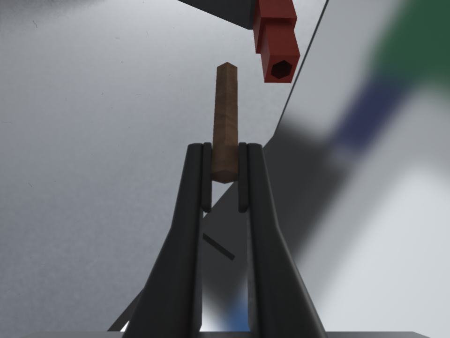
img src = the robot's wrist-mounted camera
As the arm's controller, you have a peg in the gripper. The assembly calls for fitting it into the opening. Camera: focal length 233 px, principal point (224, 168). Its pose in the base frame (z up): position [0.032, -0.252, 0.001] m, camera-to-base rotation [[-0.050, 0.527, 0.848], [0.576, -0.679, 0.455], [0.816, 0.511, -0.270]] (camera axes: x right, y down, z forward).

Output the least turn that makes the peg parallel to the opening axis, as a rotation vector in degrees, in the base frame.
[-1, 0, 0]
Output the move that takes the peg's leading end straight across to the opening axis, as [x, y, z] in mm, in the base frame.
[2.8, 14.0, 19.5]
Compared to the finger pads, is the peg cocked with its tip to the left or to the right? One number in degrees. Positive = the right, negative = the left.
1
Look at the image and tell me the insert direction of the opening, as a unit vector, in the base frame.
[-0.04, 0.81, -0.58]
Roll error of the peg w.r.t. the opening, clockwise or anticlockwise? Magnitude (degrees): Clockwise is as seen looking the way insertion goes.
1° anticlockwise
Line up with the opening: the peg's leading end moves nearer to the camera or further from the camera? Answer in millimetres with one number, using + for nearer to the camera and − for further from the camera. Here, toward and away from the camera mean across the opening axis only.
-8.6
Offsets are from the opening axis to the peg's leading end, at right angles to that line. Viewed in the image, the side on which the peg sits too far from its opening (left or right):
Left
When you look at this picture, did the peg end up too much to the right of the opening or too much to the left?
left
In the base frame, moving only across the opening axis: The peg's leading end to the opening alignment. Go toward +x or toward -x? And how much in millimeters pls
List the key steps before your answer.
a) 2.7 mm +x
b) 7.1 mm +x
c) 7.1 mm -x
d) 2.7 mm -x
Move to the right ≈ 22.5 mm, along [-0.25, 0.56, 0.79]
Move further from the camera ≈ 8.6 mm, along [0.97, 0.17, 0.18]
x: 22.5 × -0.25 + 8.6 × 0.97 = 2.7 mm
Final answer: a
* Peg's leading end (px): (227, 72)
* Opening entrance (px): (281, 70)
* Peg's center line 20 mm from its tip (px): (226, 108)
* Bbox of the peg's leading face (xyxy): [216, 62, 237, 81]
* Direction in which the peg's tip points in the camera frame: [0.02, -0.87, 0.49]
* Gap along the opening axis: 6.2 mm
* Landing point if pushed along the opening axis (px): (227, 62)
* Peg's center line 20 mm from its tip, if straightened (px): (227, 108)
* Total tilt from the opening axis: 1°
